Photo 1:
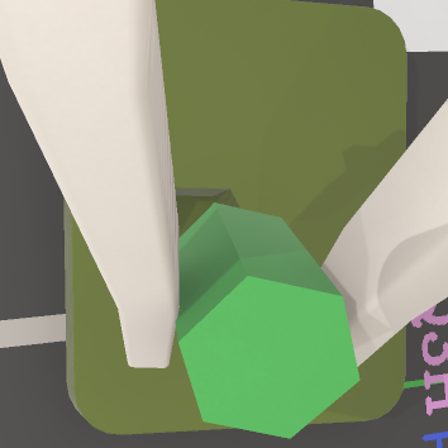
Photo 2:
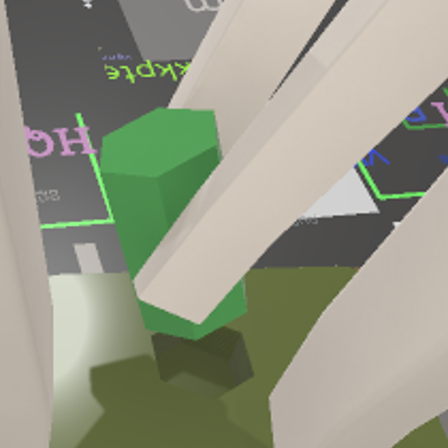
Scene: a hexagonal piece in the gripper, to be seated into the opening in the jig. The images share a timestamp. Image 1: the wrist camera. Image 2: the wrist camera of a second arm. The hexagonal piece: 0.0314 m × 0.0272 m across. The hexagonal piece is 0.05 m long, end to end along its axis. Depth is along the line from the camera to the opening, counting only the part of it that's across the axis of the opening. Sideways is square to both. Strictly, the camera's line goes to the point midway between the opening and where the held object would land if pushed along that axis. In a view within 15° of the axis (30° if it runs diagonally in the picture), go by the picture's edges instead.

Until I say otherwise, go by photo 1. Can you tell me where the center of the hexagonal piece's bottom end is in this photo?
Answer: [231, 266]

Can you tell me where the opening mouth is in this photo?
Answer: [201, 241]

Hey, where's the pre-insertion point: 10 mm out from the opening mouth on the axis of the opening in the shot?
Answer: [214, 238]

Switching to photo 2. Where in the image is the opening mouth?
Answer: [202, 355]

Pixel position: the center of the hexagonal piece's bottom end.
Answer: [195, 302]

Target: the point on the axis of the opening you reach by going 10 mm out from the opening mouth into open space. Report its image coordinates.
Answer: [210, 334]

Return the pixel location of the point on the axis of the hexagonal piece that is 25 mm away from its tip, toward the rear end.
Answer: [177, 227]

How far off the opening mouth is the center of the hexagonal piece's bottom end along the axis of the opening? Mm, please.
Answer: 23.5 mm

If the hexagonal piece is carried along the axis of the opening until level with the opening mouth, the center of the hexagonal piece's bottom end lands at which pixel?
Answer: [177, 355]

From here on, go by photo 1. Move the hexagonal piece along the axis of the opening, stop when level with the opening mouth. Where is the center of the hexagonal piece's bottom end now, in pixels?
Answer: [199, 270]

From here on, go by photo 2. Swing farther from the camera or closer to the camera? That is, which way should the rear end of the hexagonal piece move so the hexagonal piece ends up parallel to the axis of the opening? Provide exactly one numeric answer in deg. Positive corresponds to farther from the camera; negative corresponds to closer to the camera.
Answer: -2.0

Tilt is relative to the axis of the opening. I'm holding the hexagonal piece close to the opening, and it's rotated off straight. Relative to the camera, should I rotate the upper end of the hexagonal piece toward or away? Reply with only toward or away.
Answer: toward

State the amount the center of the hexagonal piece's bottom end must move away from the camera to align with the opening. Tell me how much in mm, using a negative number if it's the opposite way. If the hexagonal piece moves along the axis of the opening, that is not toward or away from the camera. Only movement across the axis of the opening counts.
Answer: +2.9

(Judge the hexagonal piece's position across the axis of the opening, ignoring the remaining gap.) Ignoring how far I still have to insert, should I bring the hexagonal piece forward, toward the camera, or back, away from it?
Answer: I should bring it back.

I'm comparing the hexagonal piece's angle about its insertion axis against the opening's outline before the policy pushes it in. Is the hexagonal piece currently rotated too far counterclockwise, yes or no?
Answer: No.

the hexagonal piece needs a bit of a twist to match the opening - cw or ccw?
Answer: ccw

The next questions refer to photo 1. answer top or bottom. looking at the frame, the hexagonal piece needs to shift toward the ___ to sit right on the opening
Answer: top
